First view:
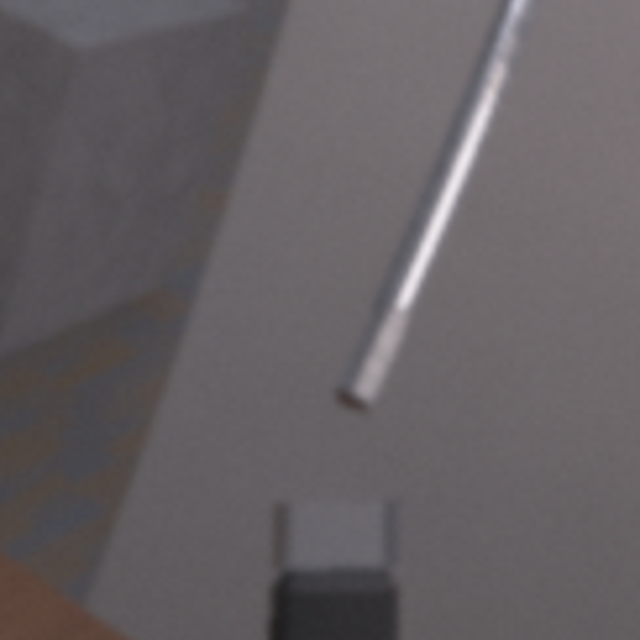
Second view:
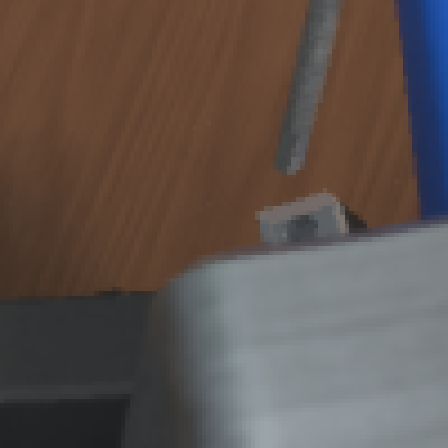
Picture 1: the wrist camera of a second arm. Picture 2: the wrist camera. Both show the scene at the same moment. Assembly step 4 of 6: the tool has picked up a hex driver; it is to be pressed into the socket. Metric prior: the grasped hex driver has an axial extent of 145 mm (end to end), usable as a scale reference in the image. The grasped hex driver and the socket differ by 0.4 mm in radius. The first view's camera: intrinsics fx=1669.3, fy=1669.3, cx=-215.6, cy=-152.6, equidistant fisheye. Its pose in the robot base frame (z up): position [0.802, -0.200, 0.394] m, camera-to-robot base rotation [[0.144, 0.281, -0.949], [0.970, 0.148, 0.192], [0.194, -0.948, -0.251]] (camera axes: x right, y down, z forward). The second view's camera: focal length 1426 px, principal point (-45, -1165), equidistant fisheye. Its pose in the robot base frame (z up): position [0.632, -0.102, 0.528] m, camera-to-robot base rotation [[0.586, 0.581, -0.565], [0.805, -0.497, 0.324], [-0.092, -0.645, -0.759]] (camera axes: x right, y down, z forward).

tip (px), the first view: (351, 402)
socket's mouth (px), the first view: (336, 501)
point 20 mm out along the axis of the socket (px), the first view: (338, 282)
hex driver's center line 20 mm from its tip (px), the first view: (428, 229)
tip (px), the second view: (287, 164)
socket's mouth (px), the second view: (299, 229)
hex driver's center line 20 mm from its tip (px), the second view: (308, 79)
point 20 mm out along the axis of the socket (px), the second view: (257, 199)
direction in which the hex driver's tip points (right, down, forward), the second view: [-0.01, 1.00, 0.01]
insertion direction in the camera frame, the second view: [0.43, 0.86, 0.26]
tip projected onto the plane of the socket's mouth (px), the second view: (306, 179)
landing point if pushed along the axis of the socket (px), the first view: (349, 501)

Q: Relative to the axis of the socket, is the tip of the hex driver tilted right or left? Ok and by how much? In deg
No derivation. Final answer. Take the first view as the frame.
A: 23° left

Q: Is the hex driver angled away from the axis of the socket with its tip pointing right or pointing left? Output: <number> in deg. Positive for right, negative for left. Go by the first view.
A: -23

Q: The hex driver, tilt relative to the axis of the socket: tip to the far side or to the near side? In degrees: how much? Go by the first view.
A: 20° to the near side

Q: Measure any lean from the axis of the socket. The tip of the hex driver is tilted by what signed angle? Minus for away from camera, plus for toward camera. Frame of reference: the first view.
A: +20°

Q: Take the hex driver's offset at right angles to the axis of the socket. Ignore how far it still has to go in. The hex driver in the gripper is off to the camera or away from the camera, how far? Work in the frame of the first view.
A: Away from the camera, 7.9 mm.

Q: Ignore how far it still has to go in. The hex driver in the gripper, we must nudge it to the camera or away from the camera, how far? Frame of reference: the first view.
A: To the camera, 7.9 mm.

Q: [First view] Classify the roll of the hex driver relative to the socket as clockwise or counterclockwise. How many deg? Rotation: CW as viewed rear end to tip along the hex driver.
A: Can't tell exactly from this view: somewhere between 4° clockwise and 37° counterclockwise. I'd look again from closer, or from another side.

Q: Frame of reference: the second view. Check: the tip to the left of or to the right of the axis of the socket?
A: right

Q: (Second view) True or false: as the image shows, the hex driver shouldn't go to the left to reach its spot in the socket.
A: False
